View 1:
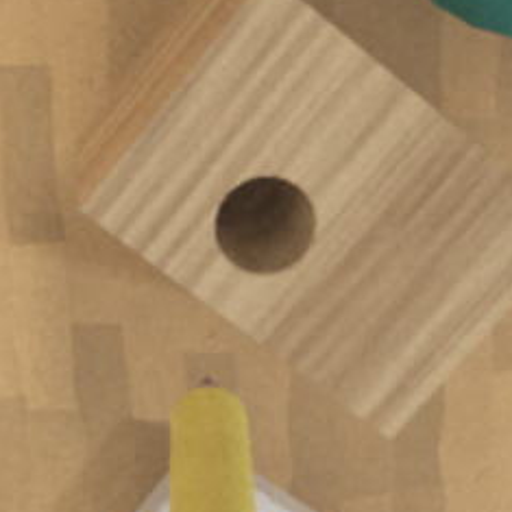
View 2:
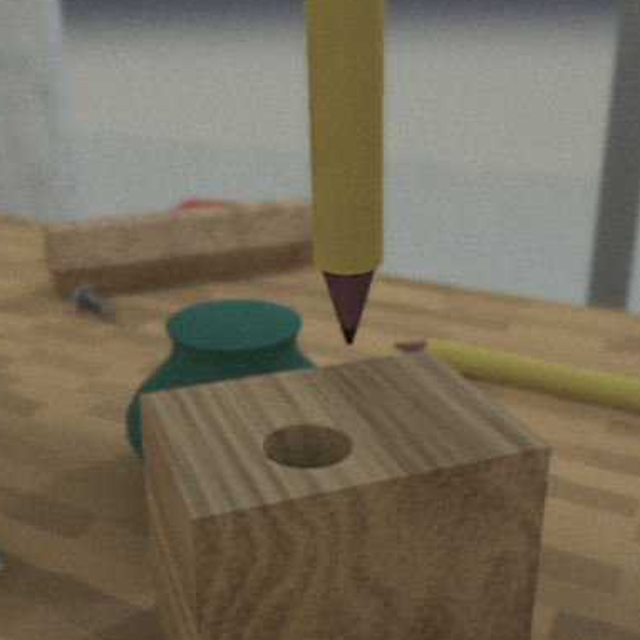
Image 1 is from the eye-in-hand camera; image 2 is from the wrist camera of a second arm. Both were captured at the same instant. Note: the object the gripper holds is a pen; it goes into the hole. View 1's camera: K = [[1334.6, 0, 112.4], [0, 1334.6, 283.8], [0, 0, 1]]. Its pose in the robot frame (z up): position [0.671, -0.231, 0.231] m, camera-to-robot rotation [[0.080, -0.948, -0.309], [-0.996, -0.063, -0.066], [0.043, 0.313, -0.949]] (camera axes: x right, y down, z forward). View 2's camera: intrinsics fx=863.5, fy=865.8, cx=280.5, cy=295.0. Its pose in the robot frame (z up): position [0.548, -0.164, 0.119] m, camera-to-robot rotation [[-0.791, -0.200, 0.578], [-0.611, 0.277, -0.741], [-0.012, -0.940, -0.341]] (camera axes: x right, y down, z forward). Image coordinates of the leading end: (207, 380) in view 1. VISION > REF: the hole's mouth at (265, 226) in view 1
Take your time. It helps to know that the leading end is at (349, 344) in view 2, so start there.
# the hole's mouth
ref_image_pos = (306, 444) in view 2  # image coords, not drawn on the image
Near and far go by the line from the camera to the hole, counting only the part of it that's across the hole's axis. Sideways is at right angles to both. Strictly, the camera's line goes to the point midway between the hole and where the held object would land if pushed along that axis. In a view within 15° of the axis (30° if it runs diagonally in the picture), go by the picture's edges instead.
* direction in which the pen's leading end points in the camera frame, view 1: [0.05, -0.33, 0.94]
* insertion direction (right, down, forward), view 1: [-0.04, -0.31, 0.95]
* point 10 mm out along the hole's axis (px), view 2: (306, 388)
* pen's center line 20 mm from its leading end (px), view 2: (347, 204)
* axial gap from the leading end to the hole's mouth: 24.8 mm
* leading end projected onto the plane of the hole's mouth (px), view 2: (346, 500)
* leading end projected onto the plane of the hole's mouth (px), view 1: (188, 315)
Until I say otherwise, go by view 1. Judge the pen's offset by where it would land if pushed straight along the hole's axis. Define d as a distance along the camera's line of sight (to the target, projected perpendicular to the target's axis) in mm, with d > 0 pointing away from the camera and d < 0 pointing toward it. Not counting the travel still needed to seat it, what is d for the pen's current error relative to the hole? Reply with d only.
8.3
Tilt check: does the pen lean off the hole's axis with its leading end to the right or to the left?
right
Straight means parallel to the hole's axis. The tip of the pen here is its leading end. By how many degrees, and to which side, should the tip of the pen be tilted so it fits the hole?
5° to the left
